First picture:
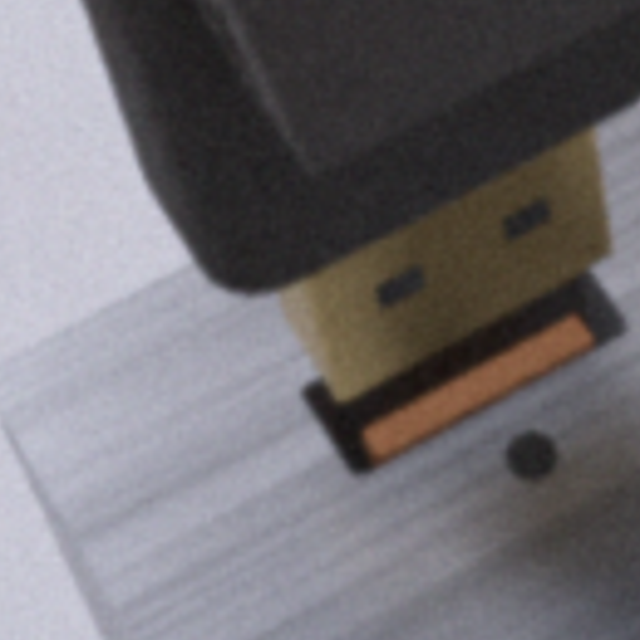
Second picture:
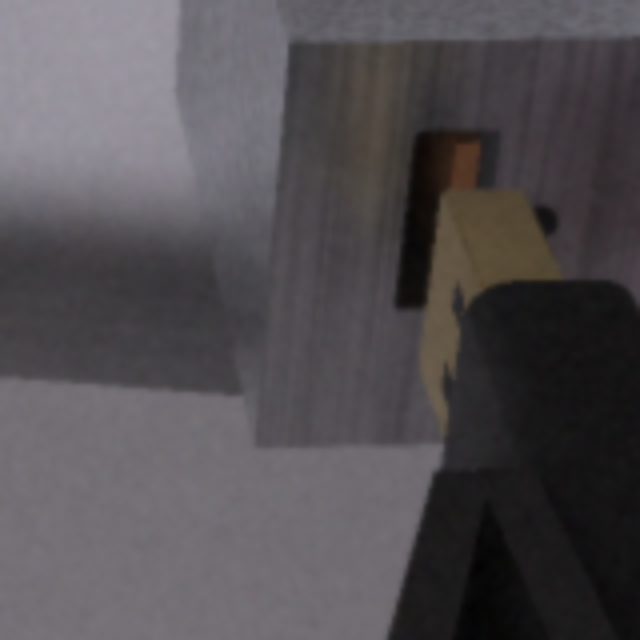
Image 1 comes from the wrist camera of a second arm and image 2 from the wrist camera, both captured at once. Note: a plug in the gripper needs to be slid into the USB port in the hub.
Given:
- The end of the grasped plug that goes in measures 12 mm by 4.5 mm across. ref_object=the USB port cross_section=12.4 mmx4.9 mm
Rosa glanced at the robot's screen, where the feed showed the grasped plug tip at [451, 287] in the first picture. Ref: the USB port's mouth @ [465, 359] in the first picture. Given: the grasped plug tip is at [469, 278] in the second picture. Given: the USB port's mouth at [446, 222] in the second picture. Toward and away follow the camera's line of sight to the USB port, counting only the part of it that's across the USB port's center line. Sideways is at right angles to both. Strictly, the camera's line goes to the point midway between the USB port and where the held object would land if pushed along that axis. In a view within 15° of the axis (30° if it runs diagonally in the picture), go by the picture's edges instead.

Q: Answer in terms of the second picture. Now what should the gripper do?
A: It's lined up and straight, so guide it straight in.
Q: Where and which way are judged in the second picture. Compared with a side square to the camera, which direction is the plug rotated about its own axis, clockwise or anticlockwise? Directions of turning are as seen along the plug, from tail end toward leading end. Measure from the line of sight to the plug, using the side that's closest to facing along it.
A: Clockwise
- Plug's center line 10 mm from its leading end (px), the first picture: [419, 146]
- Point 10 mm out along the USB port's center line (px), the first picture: [434, 227]
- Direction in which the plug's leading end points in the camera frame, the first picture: [0.03, 0.50, 0.86]
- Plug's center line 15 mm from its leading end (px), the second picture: [543, 465]
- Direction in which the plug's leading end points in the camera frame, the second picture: [-0.03, -0.50, 0.87]
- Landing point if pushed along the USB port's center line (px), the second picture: [447, 220]
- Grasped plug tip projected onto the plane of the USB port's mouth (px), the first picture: [467, 357]
